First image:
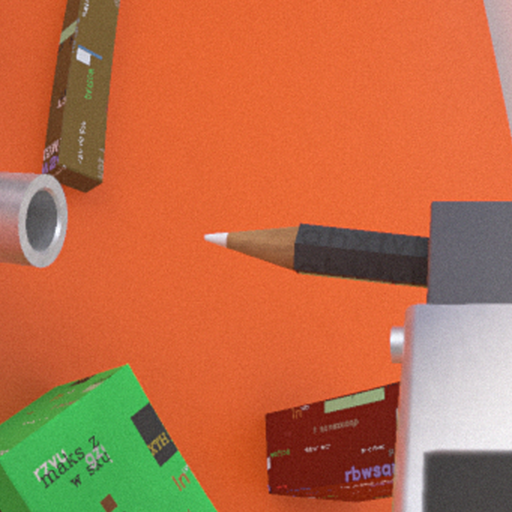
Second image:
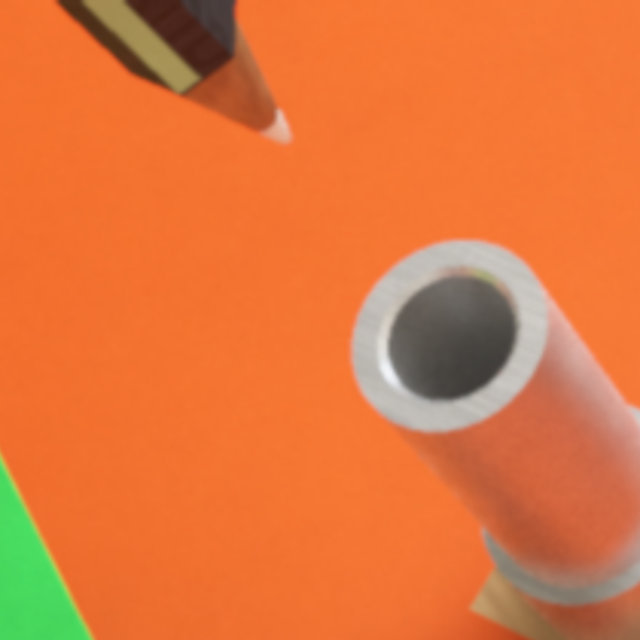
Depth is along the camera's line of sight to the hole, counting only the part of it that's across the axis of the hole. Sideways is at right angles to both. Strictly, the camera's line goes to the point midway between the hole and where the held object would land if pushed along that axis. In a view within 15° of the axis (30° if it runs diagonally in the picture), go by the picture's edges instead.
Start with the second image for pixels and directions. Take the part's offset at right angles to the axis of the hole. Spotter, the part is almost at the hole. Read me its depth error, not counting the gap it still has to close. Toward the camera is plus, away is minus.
-1 mm

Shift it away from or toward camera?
Toward

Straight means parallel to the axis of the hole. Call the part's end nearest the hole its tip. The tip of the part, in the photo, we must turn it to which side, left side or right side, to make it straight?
left
